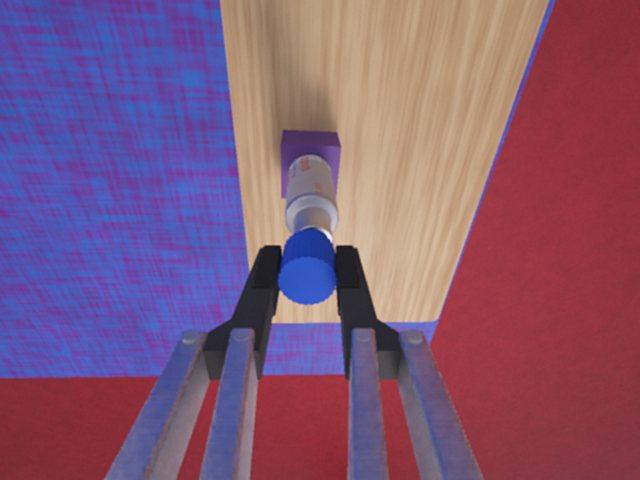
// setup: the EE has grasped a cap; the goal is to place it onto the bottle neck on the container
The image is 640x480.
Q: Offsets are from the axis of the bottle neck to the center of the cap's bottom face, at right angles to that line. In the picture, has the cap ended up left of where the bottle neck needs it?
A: Yes

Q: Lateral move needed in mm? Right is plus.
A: 2.1 mm

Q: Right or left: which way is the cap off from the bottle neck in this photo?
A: It's off to the left.

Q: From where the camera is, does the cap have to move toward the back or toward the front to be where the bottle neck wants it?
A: back

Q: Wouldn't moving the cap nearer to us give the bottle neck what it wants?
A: No

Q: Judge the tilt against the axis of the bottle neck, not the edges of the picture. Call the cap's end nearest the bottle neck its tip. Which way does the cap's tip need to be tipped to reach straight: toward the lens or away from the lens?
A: Toward the lens, by 7°.

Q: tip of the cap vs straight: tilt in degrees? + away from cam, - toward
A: +7°

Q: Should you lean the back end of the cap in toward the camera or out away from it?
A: away

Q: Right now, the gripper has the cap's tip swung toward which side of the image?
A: Right
